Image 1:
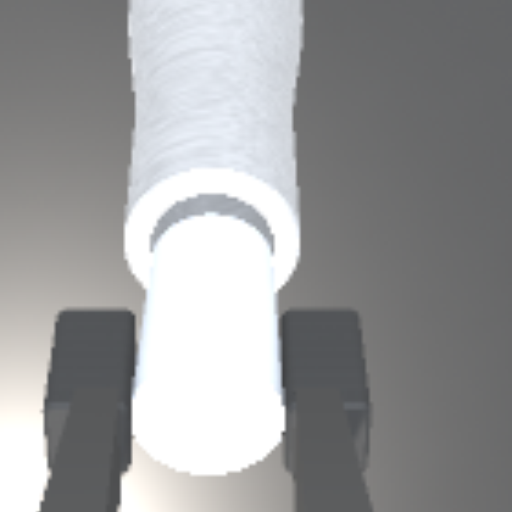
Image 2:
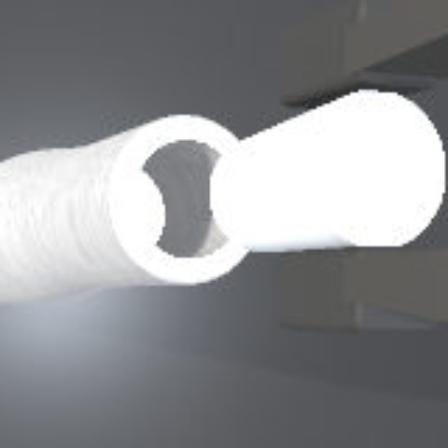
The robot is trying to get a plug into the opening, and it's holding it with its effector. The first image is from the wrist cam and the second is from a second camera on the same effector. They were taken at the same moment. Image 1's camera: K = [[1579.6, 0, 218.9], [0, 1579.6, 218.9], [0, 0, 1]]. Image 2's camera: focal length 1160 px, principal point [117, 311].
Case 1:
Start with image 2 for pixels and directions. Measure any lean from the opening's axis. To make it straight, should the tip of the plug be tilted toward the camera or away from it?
The tip should be tilted 2° toward the camera.
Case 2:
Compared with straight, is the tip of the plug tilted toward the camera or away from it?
The tip is tilted 2° away from the camera.
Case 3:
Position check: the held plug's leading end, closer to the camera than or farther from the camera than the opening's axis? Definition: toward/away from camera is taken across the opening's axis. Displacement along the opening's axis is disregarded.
Farther
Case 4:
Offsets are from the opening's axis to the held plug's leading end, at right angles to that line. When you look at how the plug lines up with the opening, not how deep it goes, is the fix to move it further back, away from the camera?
No
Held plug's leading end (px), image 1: [212, 263]
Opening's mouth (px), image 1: [212, 245]
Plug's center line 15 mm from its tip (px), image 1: [209, 349]
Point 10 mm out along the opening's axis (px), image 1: [211, 294]
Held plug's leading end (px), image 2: [262, 194]
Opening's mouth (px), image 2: [189, 199]
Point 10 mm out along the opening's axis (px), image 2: [224, 192]
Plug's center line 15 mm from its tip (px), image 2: [324, 181]
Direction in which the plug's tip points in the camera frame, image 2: [-0.32, 0.00, 0.95]
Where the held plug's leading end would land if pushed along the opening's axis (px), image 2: [223, 201]
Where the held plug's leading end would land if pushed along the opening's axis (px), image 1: [213, 212]
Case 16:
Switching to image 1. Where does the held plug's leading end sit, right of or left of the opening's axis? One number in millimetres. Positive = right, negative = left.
0
